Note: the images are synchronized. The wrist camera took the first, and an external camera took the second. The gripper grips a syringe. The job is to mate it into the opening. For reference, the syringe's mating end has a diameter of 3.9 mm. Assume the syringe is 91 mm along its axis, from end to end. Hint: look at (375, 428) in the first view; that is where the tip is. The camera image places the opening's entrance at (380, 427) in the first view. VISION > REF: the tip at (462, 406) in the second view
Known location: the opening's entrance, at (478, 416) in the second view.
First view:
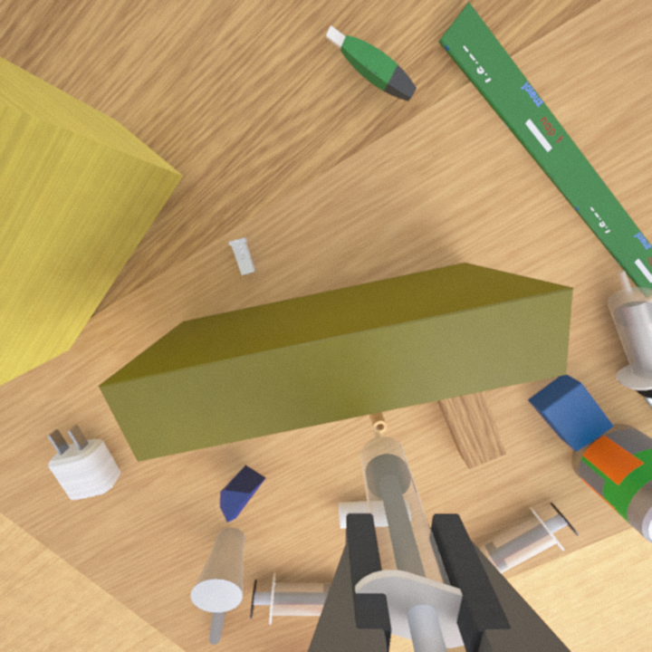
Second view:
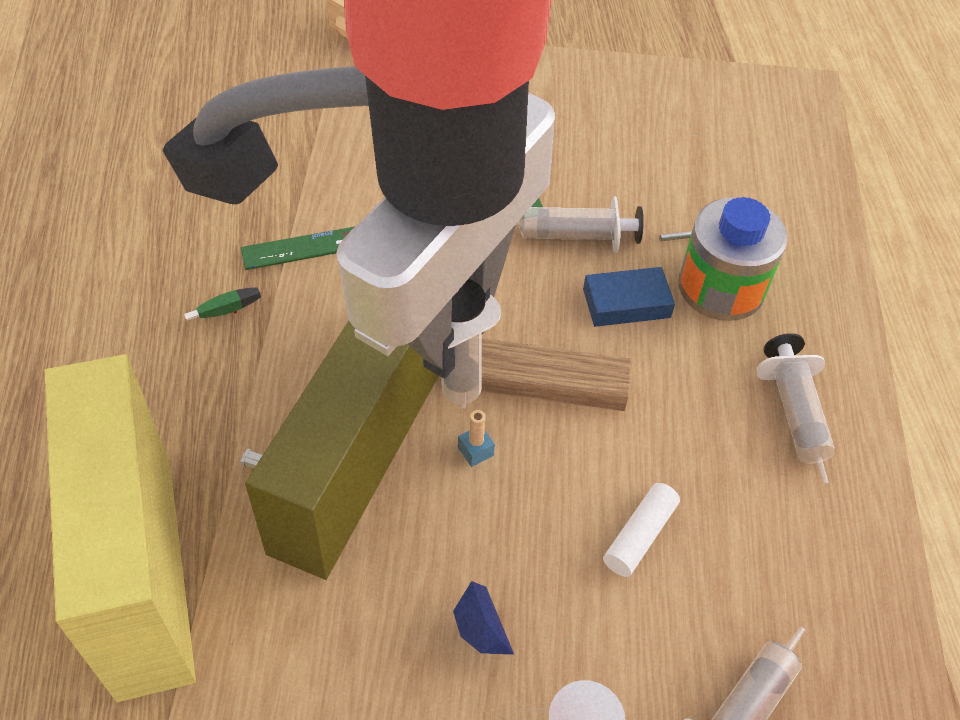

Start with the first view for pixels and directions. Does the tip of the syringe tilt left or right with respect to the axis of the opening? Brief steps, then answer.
Tip at (375, 428)
50 mm back along its center line: (398, 520)
If it were straight, that would be at (406, 521)
The difference has a component of 7.5 px left
At about 2.85 px/mm, that's 7.5 / 2.85 = 2.6 mm
Its back end leans asin(2.6 / 50) = 3° that way, so its tip points right
Final answer: right

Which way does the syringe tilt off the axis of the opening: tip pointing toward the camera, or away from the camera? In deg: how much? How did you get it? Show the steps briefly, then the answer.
Tip at (375, 428)
50 mm back along its center line: (398, 520)
If it were straight, that would be at (406, 521)
The difference has a component of 2.8 px toward the camera
At about 2.05 px/mm, that's 2.8 / 2.05 = 1.4 mm
Its back end leans asin(1.4 / 50) = 2° that way, so its tip points away from the camera
Final answer: away, 2°

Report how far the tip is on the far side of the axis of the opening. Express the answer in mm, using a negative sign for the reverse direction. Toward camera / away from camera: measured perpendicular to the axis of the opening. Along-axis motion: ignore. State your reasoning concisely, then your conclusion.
The first view: tip at (375, 428), opening at (380, 427)
The second view: tip at (462, 406), opening at (478, 416)
Let g be the gap along the axis, d the offset away from the first view's camera, and s the offset to the right in the first view
s ≈ -2.5 mm
In the first view it looks 0.0 mm out along the axis: 0.64 g + 0.77 d + 0.01 s = 0.0
In the second view it looks -8.4 mm across the axis (right is positive): 0.98 d + 0.21 s = -8.4
Solving: g = 9.7 mm, d = -8.0 mm
Final answer: -8.0
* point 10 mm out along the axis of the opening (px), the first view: (384, 439)
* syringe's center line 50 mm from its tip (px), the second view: (460, 351)
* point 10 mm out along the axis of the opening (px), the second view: (478, 405)
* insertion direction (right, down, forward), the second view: [-0.05, 0.58, 0.81]
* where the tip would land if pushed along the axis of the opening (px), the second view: (461, 416)
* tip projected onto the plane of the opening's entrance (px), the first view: (371, 417)
